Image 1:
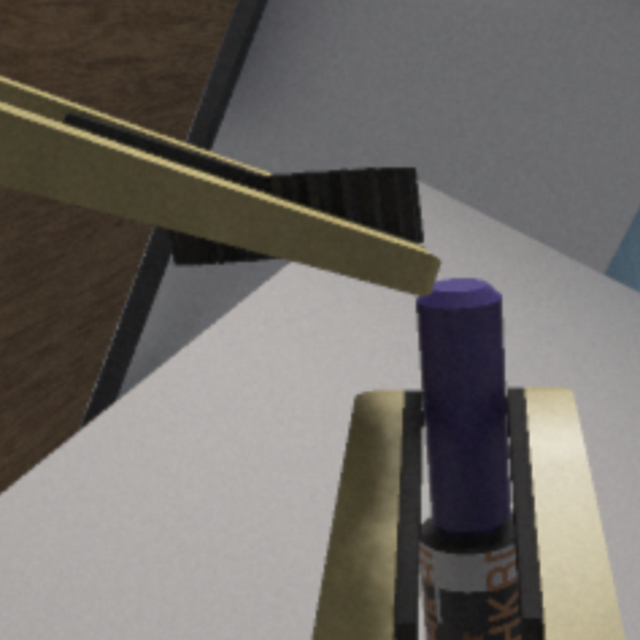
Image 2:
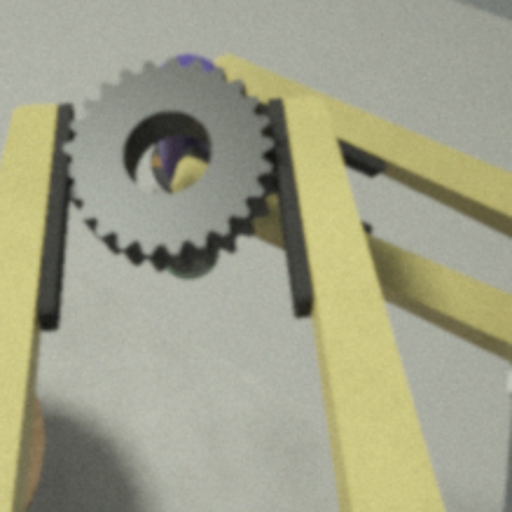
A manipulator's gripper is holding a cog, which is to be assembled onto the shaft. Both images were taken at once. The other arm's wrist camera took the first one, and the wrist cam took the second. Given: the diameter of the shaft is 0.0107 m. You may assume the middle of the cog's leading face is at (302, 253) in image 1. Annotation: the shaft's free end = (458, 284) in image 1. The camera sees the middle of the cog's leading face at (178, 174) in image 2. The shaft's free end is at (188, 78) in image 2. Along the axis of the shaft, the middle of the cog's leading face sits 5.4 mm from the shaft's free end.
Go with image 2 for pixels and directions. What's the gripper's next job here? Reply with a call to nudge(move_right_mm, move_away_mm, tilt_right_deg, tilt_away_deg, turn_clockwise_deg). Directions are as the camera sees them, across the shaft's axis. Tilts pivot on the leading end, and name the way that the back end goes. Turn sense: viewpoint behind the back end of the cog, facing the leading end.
nudge(1.8, 18.3, 9, 0, 0)
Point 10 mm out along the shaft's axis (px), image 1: (453, 203)
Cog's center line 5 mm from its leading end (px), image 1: (296, 210)
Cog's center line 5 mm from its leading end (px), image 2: (172, 161)
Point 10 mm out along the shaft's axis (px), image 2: (188, 46)
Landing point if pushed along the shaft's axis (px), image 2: (178, 188)
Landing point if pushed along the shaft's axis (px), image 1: (307, 298)

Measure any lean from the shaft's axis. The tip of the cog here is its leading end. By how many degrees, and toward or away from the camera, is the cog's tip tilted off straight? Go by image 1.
9 degrees, toward the camera.

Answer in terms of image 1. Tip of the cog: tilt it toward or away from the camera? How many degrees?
Away, 9°
